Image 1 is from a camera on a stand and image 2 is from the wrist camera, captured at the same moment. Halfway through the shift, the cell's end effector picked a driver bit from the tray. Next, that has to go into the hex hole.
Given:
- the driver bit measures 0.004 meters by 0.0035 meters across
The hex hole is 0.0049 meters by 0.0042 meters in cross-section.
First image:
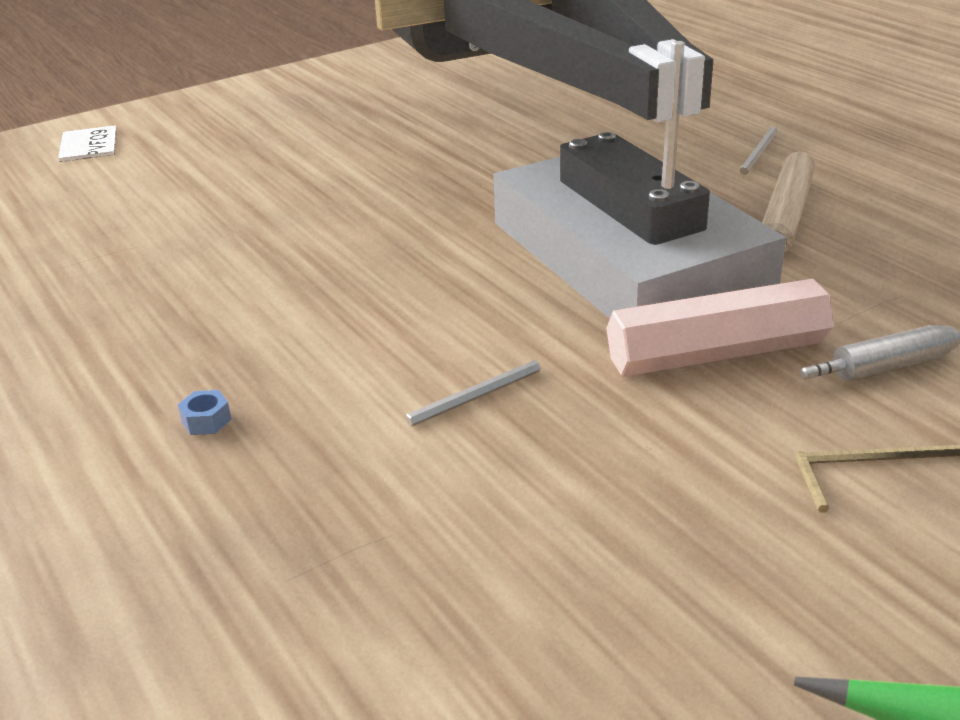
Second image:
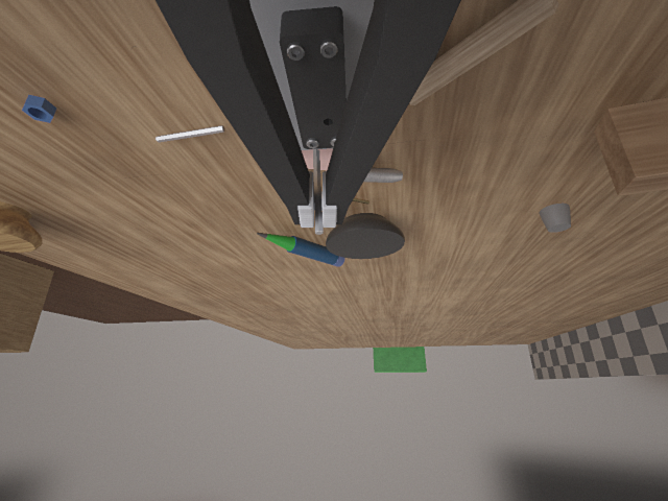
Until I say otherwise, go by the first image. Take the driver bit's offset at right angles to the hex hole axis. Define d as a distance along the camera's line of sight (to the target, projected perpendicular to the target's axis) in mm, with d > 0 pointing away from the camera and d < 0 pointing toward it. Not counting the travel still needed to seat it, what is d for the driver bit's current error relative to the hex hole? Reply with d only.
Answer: -16.5

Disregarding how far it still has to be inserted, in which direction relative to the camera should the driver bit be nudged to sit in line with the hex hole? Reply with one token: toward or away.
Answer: away

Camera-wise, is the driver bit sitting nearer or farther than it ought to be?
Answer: nearer

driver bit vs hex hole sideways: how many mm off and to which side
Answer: 3.1 mm, right

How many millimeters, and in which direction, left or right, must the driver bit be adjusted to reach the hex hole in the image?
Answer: 3.1 mm, left

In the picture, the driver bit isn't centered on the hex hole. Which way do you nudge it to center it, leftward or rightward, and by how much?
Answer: Leftward, 3.1 mm

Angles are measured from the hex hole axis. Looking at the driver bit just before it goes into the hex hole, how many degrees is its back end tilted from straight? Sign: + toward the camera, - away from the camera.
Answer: -3°
